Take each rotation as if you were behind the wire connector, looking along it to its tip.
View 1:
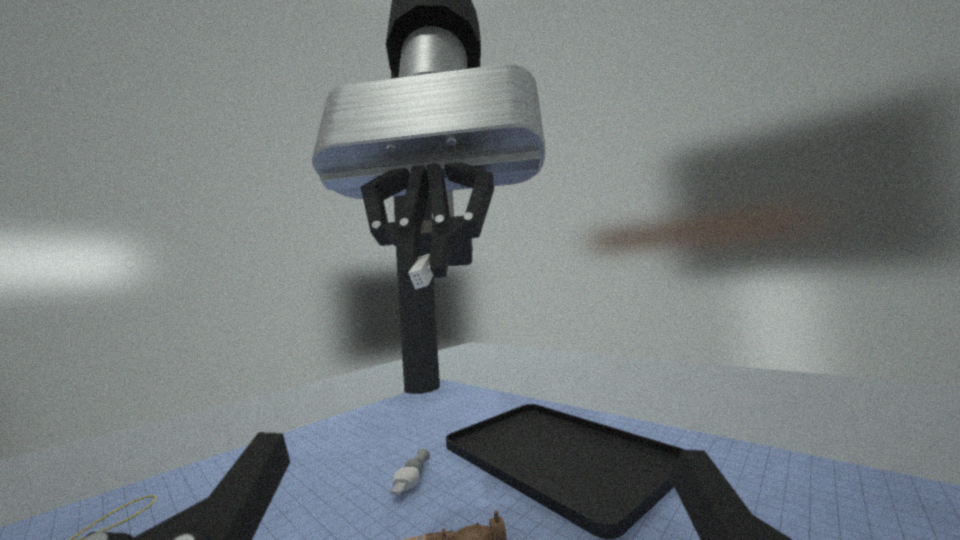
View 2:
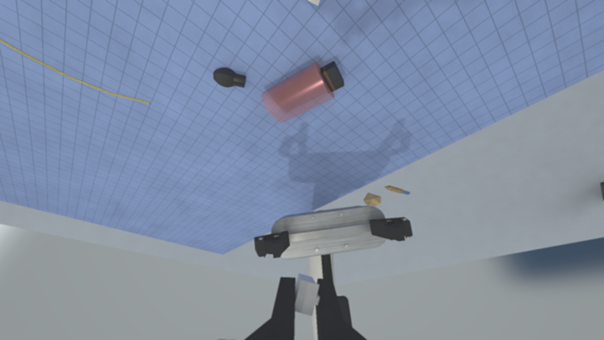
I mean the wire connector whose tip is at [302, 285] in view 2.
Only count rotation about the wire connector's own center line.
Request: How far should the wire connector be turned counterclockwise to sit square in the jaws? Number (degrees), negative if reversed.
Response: +12

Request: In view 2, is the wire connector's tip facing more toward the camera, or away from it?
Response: Away
